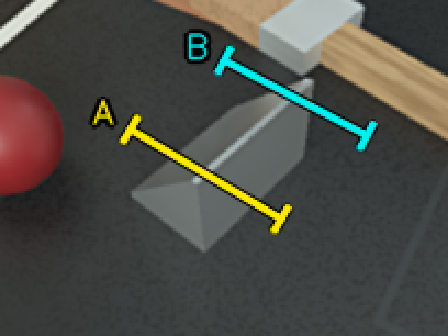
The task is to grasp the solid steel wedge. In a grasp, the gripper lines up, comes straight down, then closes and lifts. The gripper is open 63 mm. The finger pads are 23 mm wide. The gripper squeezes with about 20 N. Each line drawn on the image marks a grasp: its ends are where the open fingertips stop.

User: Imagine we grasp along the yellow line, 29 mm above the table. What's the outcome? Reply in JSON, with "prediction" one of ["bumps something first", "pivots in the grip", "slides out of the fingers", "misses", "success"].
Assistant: {"prediction": "pivots in the grip"}
